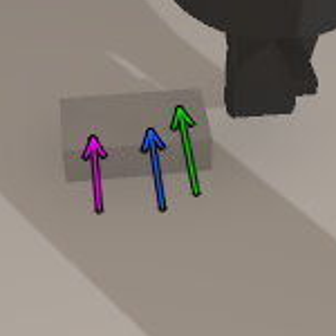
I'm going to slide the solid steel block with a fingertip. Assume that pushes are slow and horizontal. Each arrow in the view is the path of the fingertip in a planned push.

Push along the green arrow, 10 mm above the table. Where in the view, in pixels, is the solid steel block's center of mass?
[135, 134]

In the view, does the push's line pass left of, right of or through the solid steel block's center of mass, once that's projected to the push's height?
Right of it

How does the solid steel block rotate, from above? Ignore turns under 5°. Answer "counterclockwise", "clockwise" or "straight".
counterclockwise
